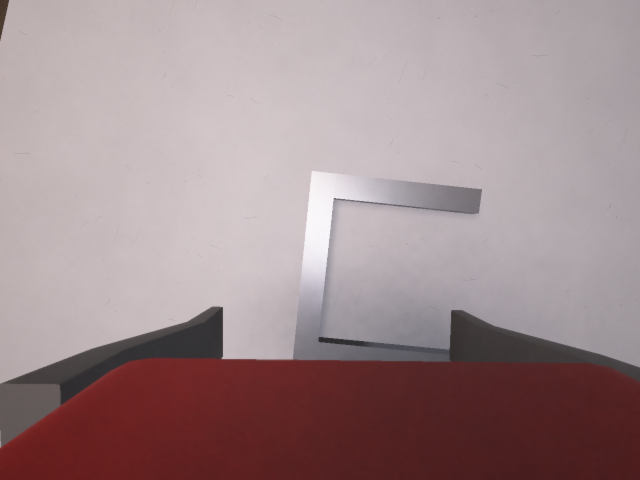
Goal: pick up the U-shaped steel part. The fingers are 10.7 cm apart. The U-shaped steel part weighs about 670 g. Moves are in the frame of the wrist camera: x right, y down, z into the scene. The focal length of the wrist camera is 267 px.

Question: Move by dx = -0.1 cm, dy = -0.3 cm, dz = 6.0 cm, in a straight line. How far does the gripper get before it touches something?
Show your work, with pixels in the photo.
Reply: Path of the gripper's tip: (337, 333) to (330, 298)
Height above the table: 10.6 cm to 4.6 cm
Nothing is in the way.
Answer: All the way
